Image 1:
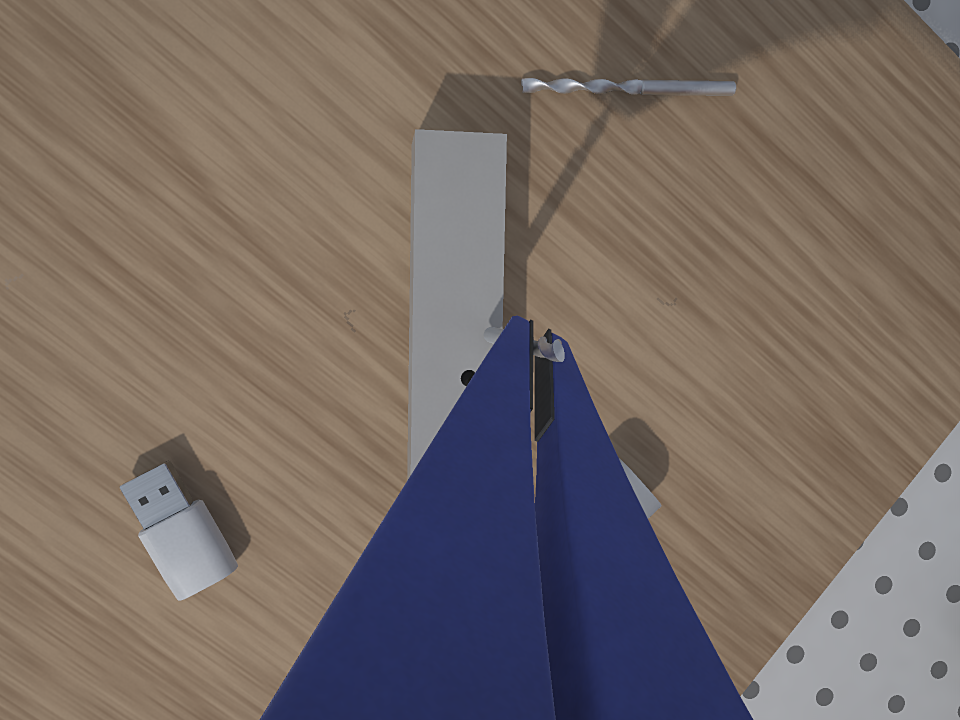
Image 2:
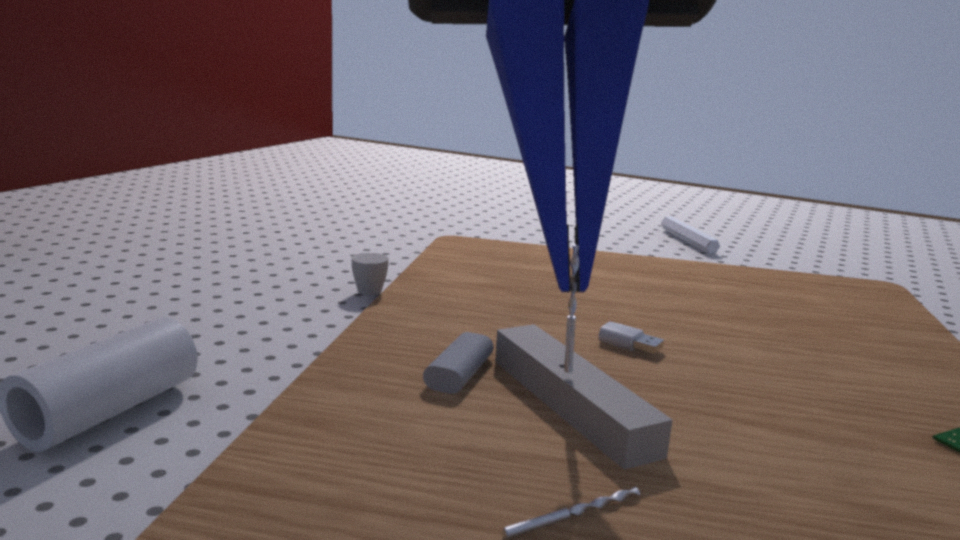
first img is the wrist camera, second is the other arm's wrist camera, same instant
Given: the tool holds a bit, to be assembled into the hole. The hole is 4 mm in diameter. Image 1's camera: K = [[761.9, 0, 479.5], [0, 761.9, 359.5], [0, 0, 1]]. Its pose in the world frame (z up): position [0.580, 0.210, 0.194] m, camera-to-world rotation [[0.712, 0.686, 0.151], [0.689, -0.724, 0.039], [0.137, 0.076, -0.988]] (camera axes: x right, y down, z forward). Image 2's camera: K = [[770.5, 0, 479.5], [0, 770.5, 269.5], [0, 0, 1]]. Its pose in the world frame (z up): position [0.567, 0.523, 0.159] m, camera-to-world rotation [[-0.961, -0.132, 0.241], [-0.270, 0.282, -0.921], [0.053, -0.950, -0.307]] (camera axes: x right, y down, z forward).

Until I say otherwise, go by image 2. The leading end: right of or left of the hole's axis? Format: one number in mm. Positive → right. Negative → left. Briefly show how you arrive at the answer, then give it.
Leading end at [568, 371], hole at [563, 366]
Gap along the axis ≈ 2.9 mm
Pushed straight in, it lands at [567, 377]
Its miss has a component of 5.5 px right
Scale that way ≈ 2.32 px/mm
Offset = 5.5 / 2.32 = 2.4 mm
Answer: 2.4

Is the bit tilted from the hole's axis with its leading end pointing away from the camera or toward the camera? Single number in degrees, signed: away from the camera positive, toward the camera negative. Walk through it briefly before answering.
If it were straight, the bit would be seen about 65° from end-on
It's seen about 64° from end-on
Its back end leans 65 - 64 = 1° toward the camera, so its leading end points away from the camera
Answer: 1

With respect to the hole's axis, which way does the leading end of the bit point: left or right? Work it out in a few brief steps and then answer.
Leading end at [568, 371]
50 mm back along its center line: [574, 259]
If it were straight, that would be at [579, 259]
The difference has a component of 4.3 px left
At about 2.49 px/mm, that's 4.3 / 2.49 = 1.7 mm
Its back end leans asin(1.7 / 50) = 2° that way, so its leading end points right
Answer: right

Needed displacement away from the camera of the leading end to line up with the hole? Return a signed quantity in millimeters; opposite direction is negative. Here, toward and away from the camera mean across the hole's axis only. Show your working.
Leading end at [568, 371], hole at [563, 366]
Gap along the axis ≈ 2.9 mm
Pushed straight in, it lands at [567, 377]
Its miss has a component of 10.9 px toward the camera
Scale that way ≈ 0.98 px/mm
Offset = 10.9 / 0.98 = 11.1 mm
Answer: 11.1

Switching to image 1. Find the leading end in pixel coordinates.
[491, 334]

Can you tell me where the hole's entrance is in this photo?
[469, 378]

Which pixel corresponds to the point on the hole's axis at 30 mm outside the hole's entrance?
[487, 393]

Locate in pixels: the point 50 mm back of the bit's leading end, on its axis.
[548, 348]

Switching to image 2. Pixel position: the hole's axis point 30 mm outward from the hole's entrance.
[569, 302]

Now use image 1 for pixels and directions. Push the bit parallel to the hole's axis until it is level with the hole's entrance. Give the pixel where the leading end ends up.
[489, 334]

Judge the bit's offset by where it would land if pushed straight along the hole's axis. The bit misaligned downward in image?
No

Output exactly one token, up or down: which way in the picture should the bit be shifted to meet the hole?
down
